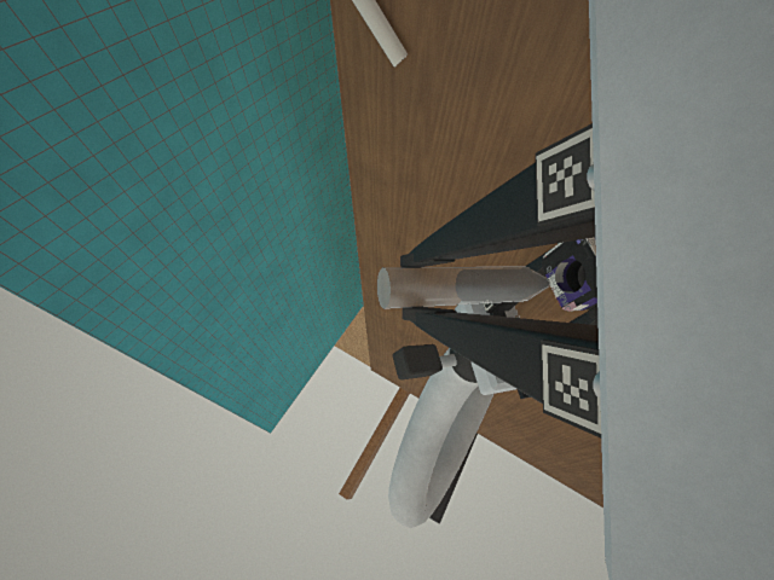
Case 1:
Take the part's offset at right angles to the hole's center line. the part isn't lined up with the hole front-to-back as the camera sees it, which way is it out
forward, toward the camera
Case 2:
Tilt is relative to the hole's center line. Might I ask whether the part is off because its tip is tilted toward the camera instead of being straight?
Yes
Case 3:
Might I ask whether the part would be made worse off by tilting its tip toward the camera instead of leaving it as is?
Yes
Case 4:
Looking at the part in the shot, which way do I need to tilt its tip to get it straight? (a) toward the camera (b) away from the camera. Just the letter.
b
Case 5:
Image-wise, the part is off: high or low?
Low
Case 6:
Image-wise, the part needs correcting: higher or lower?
Higher
